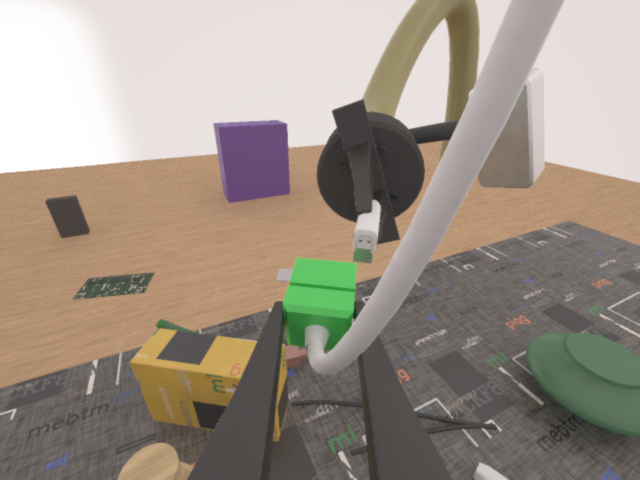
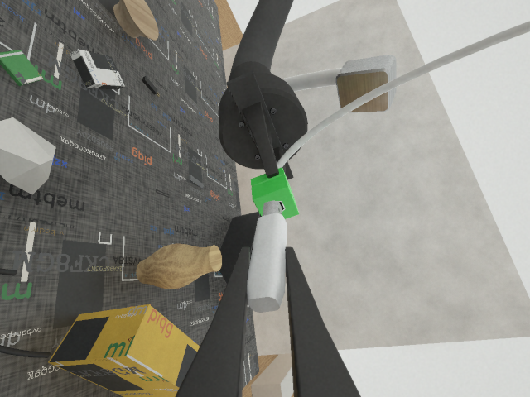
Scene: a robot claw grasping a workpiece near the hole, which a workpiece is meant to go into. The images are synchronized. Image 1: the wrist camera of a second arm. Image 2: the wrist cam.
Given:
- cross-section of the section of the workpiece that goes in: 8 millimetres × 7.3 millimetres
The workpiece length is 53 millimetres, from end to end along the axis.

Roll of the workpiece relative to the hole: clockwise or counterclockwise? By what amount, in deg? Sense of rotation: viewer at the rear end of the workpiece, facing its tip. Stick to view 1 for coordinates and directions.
1° clockwise
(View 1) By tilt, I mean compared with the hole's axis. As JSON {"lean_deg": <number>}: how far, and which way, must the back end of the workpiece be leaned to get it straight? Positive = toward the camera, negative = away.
{"lean_deg": 9}
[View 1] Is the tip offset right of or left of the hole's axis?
right
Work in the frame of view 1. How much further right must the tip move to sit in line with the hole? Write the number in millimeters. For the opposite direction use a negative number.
-13
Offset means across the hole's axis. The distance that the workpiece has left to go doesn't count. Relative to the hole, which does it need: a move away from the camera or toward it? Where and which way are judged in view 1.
away
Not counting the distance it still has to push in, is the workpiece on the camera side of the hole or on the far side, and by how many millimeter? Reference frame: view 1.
On the camera side, 2 mm.
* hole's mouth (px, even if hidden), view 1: (326, 280)
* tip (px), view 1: (362, 255)
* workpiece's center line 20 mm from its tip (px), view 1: (366, 234)
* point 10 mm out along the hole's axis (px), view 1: (329, 263)
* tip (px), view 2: (273, 206)
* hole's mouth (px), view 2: (276, 207)
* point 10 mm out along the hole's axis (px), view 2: (278, 218)
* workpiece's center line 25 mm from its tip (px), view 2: (270, 242)
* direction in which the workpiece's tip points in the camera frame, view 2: [0.09, -0.58, 0.81]
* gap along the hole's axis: 16 mm
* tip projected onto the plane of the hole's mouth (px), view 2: (270, 189)
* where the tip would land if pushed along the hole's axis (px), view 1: (361, 281)
